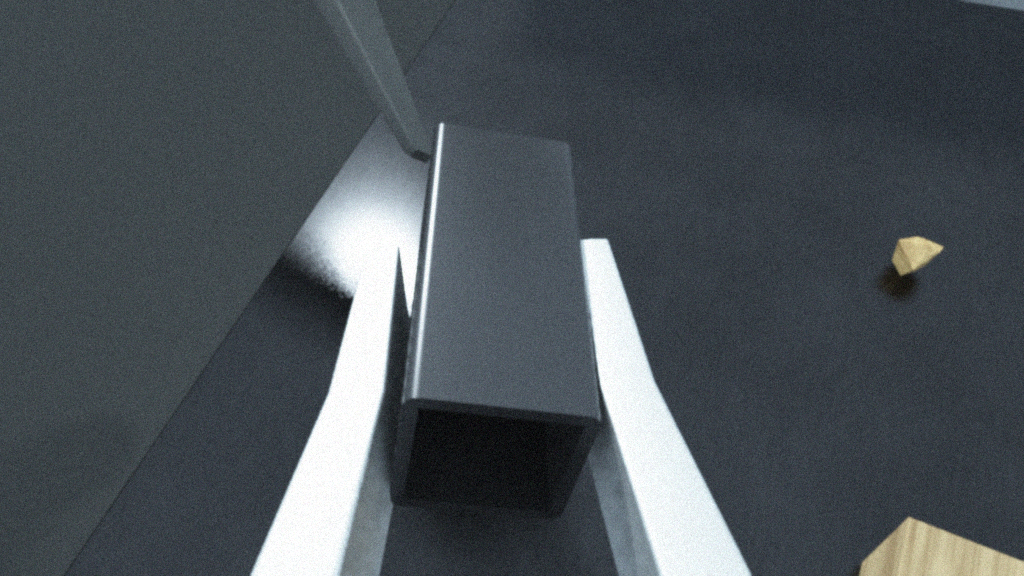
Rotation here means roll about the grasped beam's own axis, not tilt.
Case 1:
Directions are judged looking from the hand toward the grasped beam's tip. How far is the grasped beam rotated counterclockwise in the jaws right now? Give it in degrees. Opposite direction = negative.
-11

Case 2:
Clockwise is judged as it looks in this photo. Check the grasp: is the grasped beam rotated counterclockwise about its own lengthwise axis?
no

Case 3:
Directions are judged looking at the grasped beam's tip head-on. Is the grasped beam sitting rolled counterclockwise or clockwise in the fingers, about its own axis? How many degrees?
counterclockwise, 11 degrees

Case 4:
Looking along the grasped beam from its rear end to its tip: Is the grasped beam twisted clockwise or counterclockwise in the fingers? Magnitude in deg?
clockwise, 11 degrees

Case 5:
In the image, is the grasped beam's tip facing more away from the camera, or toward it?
away
